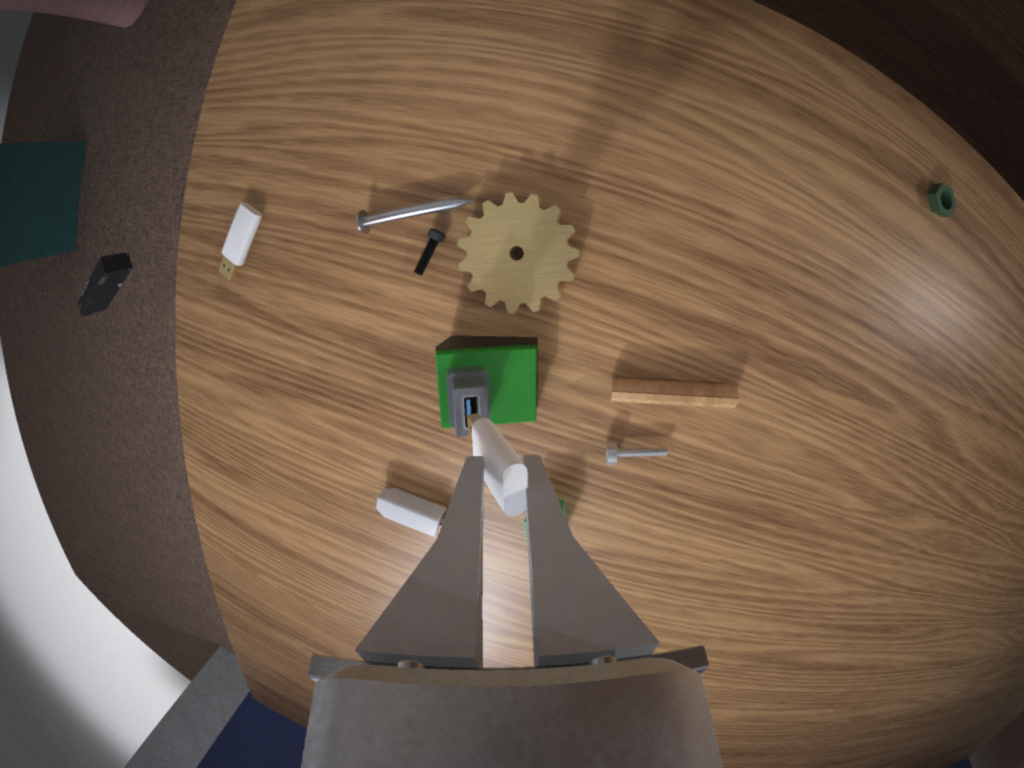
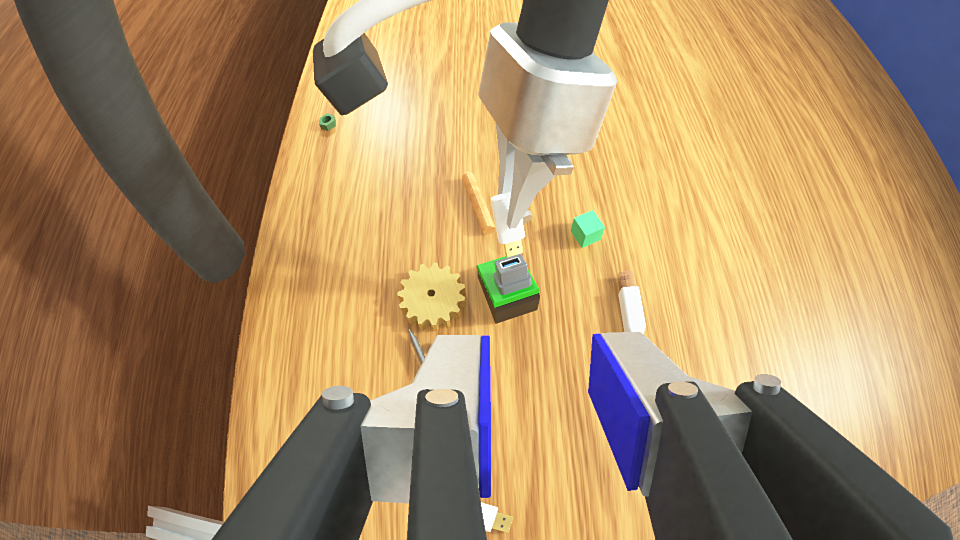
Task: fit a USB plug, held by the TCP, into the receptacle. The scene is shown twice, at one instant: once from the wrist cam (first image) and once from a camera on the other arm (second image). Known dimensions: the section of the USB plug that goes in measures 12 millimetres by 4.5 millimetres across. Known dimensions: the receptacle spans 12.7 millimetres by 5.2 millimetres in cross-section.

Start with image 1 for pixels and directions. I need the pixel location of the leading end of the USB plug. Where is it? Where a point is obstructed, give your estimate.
[473, 428]
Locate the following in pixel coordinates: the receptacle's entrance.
[471, 412]
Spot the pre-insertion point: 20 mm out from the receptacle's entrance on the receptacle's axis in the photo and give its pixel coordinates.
[475, 434]
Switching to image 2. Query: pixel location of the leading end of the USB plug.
[514, 253]
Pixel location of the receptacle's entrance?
[510, 262]
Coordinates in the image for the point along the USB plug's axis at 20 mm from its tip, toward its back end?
[510, 229]
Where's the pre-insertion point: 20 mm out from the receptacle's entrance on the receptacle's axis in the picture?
[507, 241]
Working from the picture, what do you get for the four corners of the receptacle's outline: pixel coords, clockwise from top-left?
[500, 263], [517, 257], [520, 262], [503, 267]
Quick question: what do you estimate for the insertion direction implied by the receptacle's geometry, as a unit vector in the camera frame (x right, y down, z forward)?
[0.13, 0.72, 0.68]
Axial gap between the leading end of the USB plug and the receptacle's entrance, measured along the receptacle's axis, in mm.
7.0 mm
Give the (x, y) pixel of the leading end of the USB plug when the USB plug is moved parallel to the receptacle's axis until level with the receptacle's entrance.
[515, 261]
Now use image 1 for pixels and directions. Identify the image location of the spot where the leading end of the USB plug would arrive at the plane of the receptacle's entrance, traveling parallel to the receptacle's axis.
[472, 421]
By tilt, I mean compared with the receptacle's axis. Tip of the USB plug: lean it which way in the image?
Right
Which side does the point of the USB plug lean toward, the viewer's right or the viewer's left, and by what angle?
The viewer's left, 10.4°
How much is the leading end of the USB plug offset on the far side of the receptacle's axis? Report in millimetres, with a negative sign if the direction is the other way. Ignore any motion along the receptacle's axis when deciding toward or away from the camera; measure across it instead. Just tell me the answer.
3.7
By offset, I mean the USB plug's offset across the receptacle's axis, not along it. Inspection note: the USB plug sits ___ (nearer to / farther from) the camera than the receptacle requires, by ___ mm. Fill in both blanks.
Farther from, 3.7 mm
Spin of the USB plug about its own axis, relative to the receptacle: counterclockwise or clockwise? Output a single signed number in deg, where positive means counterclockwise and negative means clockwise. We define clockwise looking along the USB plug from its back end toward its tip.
0.0
